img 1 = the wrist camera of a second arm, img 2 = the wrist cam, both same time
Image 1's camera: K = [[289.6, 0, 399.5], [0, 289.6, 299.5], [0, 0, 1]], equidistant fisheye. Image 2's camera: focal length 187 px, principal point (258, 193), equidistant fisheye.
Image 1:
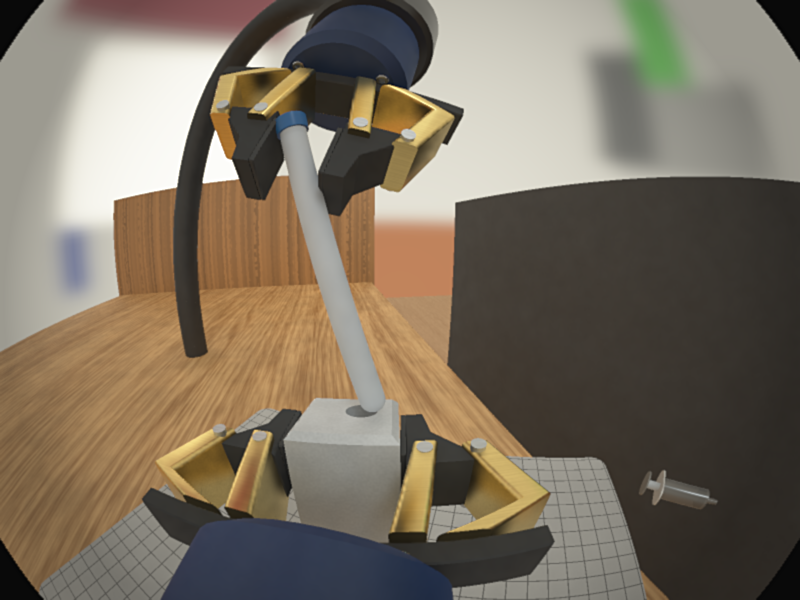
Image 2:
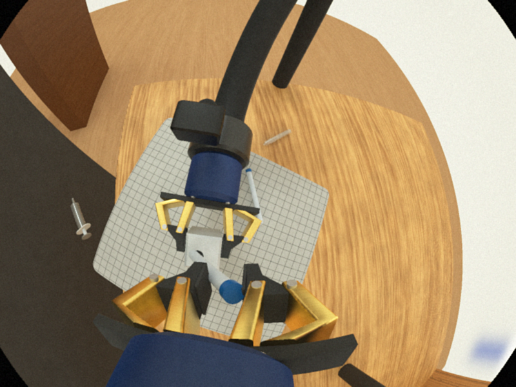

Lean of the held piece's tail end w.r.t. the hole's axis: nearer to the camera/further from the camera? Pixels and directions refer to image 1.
nearer
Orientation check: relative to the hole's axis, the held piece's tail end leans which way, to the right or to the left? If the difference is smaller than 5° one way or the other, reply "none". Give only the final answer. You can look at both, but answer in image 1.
left
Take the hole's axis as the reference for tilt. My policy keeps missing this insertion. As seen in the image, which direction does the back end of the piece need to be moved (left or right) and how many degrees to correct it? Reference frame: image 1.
Right, 16 degrees
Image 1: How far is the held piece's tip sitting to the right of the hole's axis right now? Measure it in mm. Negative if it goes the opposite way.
5
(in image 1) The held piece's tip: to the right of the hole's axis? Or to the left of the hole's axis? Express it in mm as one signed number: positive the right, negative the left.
5
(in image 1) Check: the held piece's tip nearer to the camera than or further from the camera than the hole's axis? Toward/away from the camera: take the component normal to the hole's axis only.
nearer
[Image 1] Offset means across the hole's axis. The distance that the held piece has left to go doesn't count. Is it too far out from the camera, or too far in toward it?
Too far in toward the camera, 2 mm.
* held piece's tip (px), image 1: (376, 409)
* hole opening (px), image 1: (361, 410)
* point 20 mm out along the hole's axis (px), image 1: (359, 354)
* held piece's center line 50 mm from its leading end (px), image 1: (327, 263)
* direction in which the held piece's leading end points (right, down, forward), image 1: [0.28, 0.95, 0.15]
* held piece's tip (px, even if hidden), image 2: (192, 253)
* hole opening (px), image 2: (197, 256)
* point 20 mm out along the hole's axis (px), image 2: (196, 263)
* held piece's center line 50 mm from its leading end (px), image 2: (205, 267)
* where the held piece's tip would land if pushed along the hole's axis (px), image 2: (192, 253)
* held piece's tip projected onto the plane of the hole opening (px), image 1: (376, 413)
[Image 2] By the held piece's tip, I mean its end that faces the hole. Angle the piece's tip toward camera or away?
toward
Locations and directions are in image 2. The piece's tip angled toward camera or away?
away
